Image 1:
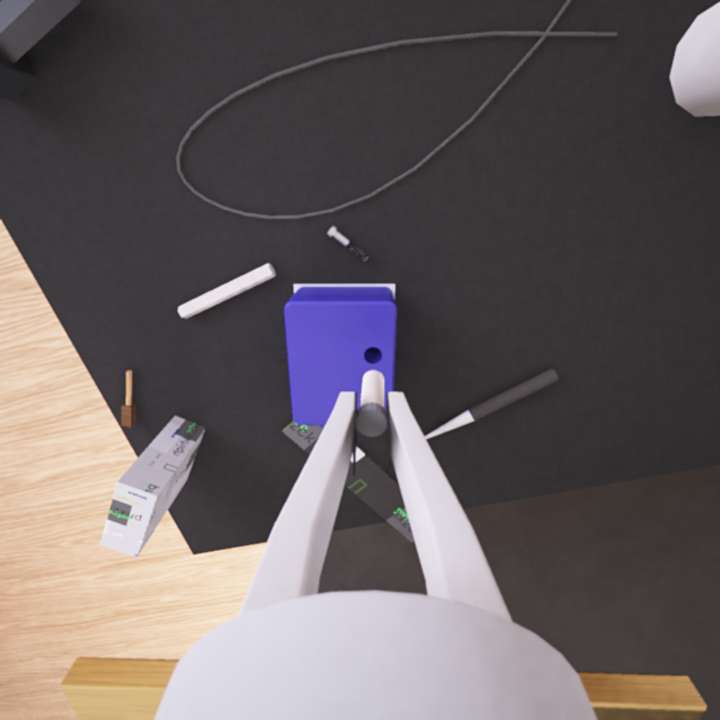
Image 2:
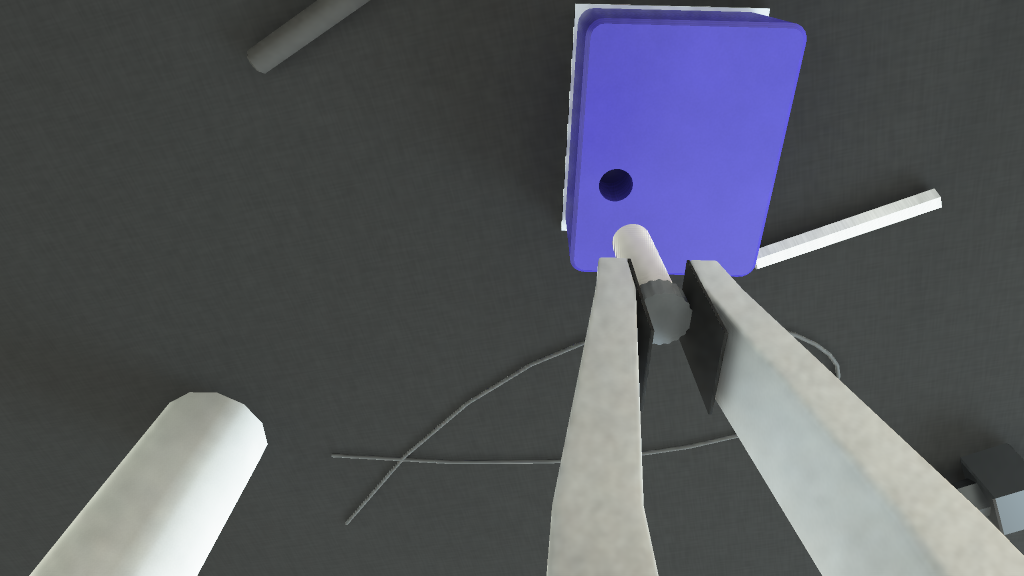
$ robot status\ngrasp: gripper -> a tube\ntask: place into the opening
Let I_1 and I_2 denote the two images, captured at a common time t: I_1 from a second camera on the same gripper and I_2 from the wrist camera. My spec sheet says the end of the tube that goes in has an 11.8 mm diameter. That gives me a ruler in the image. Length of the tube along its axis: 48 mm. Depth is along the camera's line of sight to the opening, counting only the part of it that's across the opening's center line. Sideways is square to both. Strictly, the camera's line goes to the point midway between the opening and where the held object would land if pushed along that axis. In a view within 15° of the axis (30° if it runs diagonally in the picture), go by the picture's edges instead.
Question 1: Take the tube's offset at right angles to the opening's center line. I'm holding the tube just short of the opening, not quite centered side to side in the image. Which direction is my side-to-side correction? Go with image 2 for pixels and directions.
Rightward.
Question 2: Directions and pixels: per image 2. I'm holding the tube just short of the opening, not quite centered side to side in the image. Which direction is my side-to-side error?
Leftward.
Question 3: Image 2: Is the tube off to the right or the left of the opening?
It's off to the left.
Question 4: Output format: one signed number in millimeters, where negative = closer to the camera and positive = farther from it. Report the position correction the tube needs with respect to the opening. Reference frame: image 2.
-2.8
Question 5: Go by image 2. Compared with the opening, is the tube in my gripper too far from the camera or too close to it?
It's too far from the camera.
